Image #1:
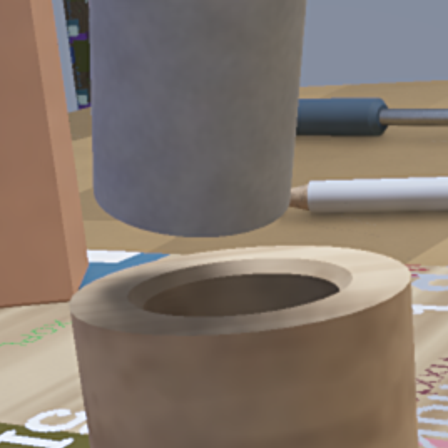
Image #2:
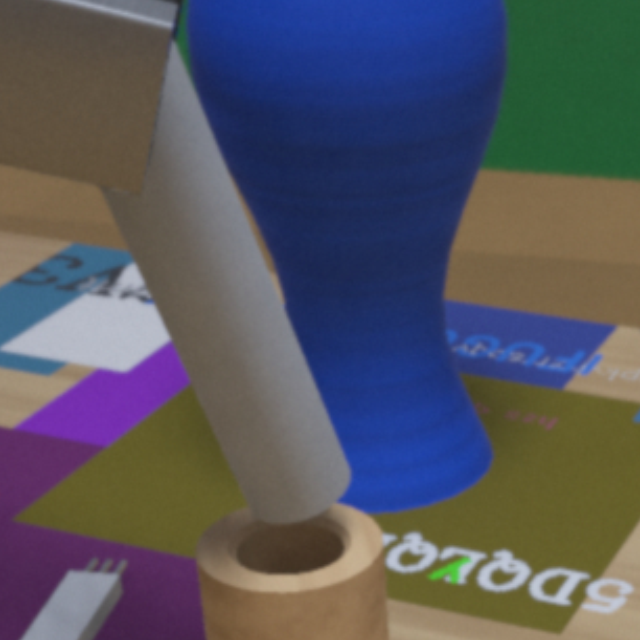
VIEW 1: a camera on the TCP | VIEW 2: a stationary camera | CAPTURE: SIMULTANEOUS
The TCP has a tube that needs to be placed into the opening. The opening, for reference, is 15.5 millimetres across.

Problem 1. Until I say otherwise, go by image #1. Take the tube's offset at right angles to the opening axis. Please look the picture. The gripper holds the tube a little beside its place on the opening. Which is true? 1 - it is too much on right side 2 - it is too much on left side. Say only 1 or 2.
2
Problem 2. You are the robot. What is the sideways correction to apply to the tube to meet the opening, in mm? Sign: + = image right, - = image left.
+2.9 mm
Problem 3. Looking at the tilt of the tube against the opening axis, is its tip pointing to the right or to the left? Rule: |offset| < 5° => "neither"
left
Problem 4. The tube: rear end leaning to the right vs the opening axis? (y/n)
yes
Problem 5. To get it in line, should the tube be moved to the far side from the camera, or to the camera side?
To the camera side, 2.2 mm.
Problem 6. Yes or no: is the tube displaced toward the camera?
No
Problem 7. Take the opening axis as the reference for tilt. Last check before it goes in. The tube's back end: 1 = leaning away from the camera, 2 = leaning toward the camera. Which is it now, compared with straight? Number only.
2
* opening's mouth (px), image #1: (240,284)
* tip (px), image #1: (192,192)
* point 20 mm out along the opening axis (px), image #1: (214,16)
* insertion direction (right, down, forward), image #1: [0.08, 0.94, 0.34]
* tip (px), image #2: (299,488)
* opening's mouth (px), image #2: (289,543)
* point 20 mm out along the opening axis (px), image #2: (278,415)
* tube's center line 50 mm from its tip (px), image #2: (163,177)
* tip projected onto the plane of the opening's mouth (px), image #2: (303,532)
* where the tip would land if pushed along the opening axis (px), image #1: (202,281)
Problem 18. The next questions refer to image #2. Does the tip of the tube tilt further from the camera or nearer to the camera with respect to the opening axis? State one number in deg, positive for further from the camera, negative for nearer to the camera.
8
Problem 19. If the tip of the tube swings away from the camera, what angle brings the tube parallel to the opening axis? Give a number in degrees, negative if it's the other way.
-8
